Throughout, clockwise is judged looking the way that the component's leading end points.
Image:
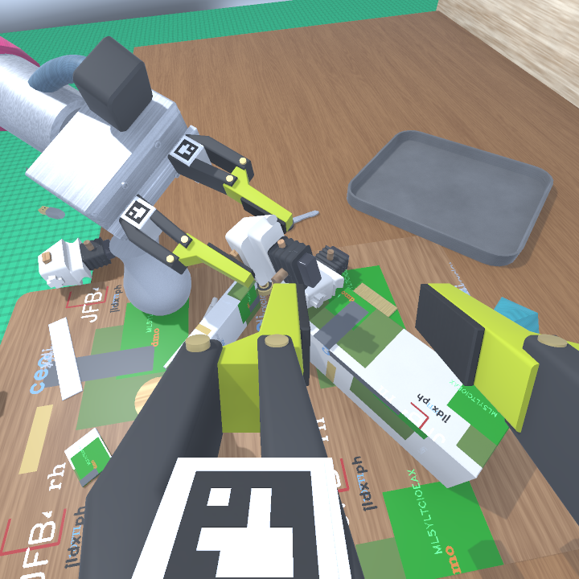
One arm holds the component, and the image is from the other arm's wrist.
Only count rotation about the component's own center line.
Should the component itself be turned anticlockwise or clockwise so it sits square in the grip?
Clockwise
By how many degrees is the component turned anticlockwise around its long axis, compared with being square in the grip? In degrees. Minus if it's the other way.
14
